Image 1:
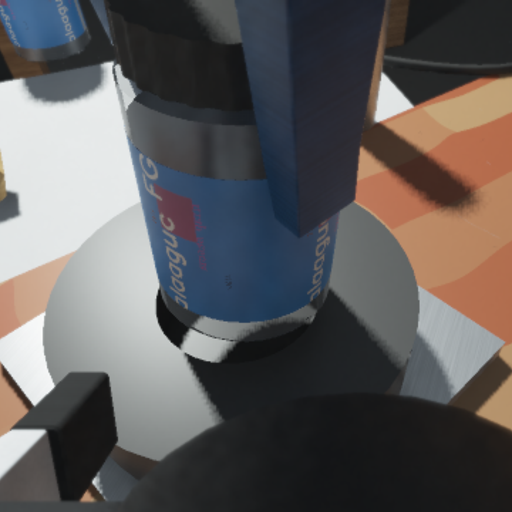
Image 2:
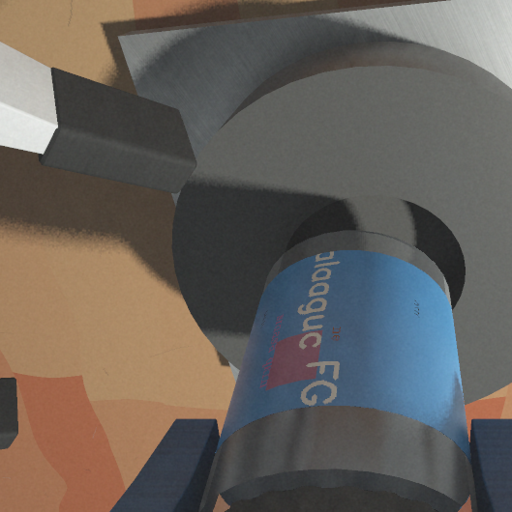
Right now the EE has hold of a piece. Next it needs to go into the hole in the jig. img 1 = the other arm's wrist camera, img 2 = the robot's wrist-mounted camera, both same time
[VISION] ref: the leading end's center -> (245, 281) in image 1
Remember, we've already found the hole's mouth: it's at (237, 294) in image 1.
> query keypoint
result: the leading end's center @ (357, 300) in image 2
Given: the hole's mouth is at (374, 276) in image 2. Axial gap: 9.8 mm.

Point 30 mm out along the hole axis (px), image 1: (225, 229)
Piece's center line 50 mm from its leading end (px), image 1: (240, 140)
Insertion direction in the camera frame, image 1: [0.03, 0.58, 0.81]
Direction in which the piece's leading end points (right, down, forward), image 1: [-0.05, 0.63, 0.77]
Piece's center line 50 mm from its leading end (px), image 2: (345, 456)
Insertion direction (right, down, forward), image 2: [0.00, -0.49, 0.87]
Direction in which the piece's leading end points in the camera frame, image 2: [0.01, -0.58, 0.82]
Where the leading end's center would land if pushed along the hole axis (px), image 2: (359, 281)
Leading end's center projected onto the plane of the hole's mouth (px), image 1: (249, 300)
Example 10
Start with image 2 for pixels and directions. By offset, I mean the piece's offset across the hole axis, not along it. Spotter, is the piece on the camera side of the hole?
No
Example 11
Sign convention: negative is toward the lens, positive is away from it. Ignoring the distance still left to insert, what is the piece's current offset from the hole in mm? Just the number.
2.0
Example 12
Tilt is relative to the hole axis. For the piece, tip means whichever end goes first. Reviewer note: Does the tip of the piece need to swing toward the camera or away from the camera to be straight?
The tip needs to swing 6° away from the camera.
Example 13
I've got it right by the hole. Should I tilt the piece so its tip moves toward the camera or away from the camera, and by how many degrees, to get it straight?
Tip away from the camera, 6°
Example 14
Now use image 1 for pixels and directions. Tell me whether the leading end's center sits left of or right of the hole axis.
Right
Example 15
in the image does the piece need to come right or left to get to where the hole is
left
